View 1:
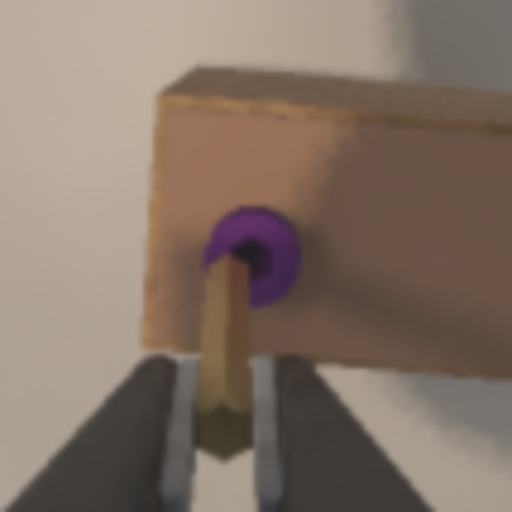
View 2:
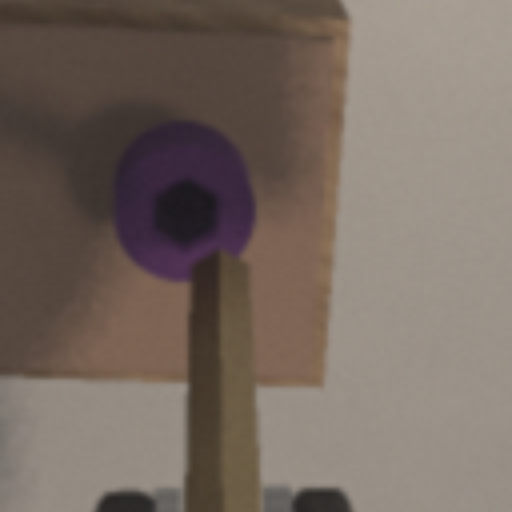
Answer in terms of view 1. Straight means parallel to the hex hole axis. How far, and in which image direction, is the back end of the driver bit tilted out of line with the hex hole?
3° to the right
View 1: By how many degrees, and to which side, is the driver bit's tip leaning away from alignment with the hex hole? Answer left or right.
3 degrees, left
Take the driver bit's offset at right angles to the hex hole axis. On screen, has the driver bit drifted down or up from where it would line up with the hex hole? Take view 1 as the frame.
Up
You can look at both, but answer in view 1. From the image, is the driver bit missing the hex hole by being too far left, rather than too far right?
Yes
